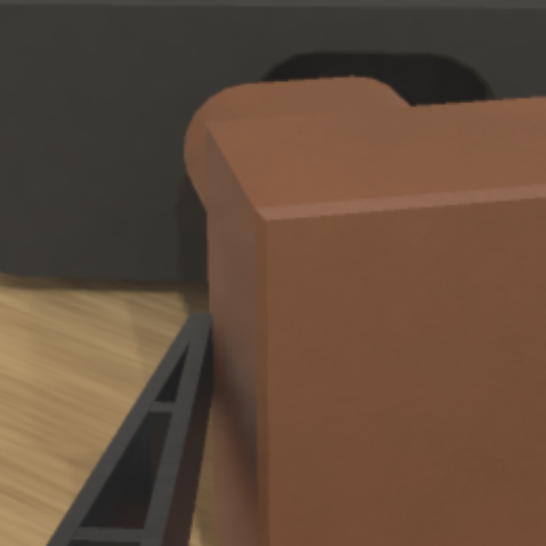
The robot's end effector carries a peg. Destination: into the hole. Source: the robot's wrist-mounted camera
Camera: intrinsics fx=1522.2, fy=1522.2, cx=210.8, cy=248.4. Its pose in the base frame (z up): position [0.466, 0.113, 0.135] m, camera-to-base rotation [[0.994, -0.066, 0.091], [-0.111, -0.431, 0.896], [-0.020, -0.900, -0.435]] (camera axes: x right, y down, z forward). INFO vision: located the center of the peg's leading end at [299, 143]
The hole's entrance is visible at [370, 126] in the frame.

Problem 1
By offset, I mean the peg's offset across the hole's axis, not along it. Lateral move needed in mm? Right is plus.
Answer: 12.1 mm
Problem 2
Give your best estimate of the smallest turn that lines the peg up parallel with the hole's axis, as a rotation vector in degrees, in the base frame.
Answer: [4, -1, -15]
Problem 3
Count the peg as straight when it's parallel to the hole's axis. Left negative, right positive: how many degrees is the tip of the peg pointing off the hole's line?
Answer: -15°
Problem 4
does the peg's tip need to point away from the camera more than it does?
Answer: no
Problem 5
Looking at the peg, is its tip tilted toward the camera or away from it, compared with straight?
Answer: away
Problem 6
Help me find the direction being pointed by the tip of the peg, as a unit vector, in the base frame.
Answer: [-0.06, 1.00, -0.06]
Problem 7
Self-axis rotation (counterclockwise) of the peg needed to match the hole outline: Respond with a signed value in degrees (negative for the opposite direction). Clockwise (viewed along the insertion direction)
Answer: 0
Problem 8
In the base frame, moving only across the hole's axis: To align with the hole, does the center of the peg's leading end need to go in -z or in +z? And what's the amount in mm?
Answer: -z, 0.7 mm
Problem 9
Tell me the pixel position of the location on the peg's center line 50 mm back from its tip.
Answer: [378, 251]
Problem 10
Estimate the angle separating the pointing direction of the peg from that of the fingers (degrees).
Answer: 16 degrees
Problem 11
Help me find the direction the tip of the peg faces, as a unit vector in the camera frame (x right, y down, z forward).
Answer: [-0.17, -0.37, 0.91]
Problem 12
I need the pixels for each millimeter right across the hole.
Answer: 5.7
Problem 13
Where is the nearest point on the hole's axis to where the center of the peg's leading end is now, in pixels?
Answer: [370, 148]
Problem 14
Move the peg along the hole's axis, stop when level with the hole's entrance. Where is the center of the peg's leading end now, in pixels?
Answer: [302, 121]
